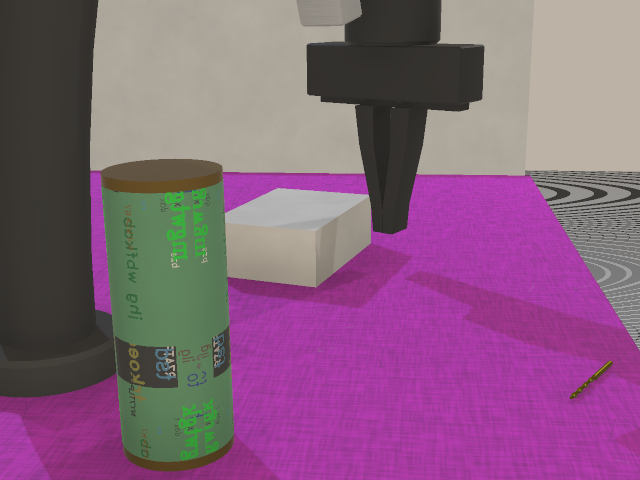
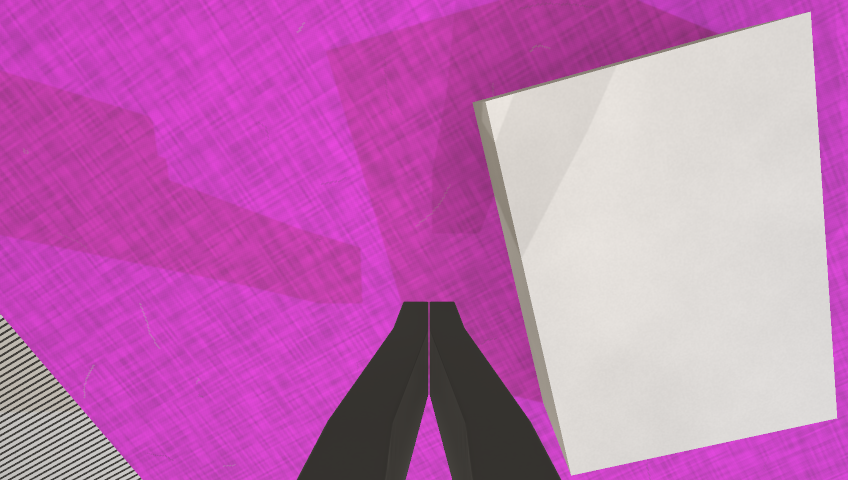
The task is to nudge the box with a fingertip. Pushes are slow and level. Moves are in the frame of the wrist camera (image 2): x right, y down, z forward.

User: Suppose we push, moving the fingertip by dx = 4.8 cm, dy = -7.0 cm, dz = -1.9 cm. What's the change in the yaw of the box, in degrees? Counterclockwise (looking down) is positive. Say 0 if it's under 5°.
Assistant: -30
